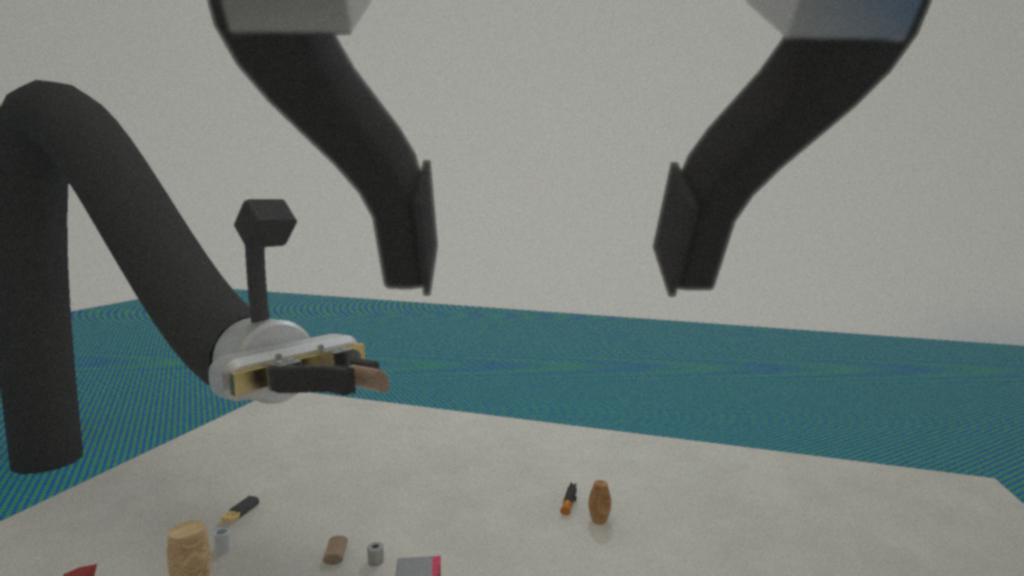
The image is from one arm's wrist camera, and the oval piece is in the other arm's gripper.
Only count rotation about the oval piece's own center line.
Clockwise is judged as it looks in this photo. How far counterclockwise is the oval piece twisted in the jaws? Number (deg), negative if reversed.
+26.5
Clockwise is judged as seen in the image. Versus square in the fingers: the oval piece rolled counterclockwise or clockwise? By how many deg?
Counterclockwise, 26.5 degrees
